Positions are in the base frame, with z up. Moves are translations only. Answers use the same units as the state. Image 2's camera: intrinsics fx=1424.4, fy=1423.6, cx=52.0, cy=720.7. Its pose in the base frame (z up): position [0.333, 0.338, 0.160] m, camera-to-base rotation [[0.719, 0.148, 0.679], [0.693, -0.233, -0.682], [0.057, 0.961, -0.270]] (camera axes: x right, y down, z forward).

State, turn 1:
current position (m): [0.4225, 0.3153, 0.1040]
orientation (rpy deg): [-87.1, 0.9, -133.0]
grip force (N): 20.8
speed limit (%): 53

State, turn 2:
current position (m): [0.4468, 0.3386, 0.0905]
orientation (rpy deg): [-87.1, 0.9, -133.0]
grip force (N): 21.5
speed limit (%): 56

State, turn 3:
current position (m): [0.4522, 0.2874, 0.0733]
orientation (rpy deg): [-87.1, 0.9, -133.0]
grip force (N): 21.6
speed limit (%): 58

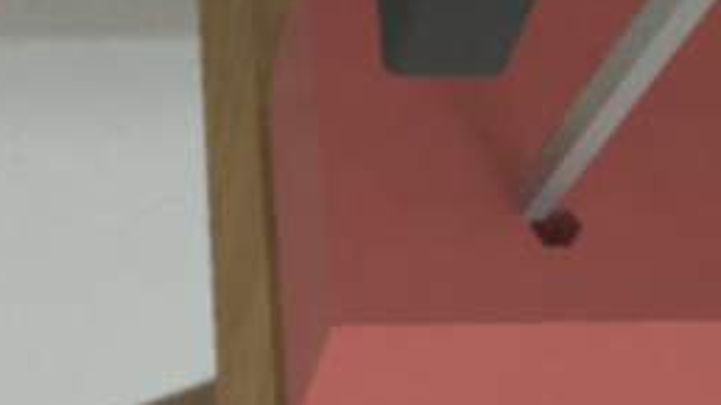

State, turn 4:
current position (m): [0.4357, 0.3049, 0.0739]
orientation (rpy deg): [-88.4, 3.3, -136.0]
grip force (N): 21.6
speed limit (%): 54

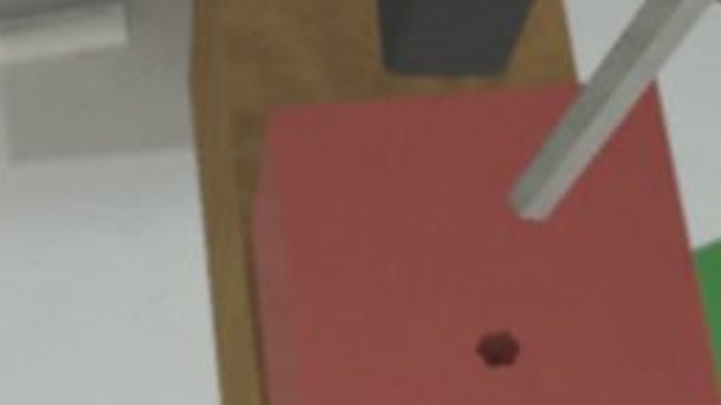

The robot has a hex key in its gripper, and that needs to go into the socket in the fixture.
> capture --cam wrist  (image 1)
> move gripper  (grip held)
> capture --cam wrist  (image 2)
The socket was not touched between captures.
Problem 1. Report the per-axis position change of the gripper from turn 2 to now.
[-0.0111, -0.0337, -0.0166]
